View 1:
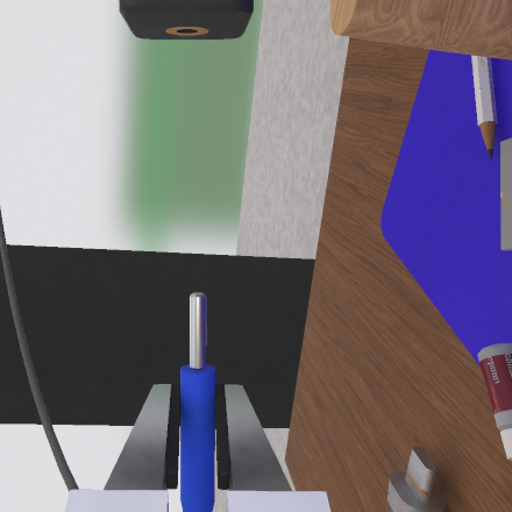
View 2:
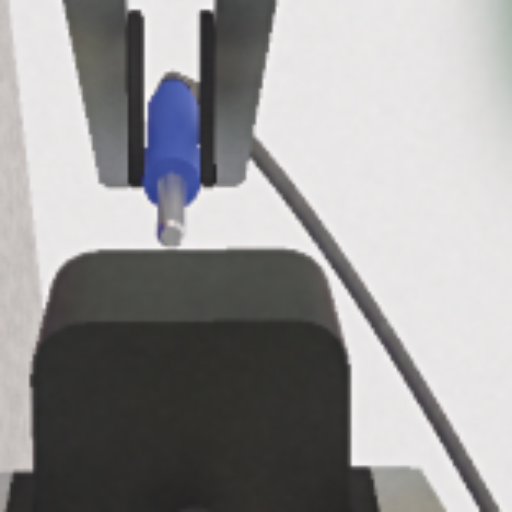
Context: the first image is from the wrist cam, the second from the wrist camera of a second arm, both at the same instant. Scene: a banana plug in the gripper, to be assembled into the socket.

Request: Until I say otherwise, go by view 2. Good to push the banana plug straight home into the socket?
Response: No. Tilt the banana plug's back end 6 deg farther from the camera, pivoting on its leading end. Shift the banana plug 2.6 mm right and 0.9 mm farther from the camera. Then slide it straight in.
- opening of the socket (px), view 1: (187, 31)
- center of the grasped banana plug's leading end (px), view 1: (197, 293)
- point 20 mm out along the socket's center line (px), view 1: (187, 123)
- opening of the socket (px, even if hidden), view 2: (192, 440)
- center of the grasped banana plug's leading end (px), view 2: (171, 236)
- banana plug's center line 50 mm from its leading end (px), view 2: (172, 109)
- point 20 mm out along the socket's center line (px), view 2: (192, 359)
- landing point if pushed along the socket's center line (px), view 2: (165, 431)
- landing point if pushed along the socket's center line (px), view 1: (198, 30)
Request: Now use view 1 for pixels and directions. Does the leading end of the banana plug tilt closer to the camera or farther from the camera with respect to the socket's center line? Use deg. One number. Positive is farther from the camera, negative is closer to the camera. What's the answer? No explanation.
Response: 6
